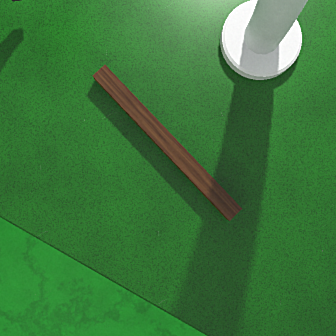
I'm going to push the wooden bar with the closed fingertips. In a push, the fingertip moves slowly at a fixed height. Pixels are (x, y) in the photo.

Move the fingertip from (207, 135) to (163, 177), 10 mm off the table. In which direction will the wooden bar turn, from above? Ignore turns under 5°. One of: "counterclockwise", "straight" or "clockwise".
clockwise
